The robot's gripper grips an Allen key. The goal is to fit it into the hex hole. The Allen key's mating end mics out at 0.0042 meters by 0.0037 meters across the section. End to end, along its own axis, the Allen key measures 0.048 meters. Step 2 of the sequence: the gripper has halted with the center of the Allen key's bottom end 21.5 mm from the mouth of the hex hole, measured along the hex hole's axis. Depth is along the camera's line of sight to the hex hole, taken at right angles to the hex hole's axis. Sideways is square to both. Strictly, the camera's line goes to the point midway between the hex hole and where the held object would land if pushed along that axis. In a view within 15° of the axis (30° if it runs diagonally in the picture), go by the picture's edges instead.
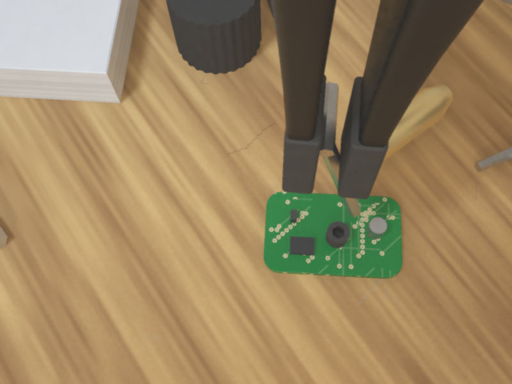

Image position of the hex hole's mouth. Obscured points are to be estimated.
(338, 232)

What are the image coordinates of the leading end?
(354, 211)

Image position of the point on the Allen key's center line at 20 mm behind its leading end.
(344, 186)

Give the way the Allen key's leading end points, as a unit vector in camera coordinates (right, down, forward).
[0.29, 0.37, 0.88]

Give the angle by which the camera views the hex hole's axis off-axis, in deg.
19.0 degrees

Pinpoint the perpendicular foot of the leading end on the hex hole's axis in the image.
(345, 210)

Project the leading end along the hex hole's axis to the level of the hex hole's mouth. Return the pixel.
(346, 233)

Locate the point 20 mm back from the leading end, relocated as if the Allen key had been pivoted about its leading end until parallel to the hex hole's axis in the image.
(364, 186)

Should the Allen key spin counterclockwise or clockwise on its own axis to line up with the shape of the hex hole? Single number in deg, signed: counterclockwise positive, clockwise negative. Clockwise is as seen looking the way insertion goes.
2.9

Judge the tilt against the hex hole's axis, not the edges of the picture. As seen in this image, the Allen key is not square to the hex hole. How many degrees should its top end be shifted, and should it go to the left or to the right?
14.9 degrees, to the right

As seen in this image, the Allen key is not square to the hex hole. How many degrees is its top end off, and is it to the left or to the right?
14.9 degrees, to the left

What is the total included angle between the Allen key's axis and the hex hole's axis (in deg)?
15.6 degrees
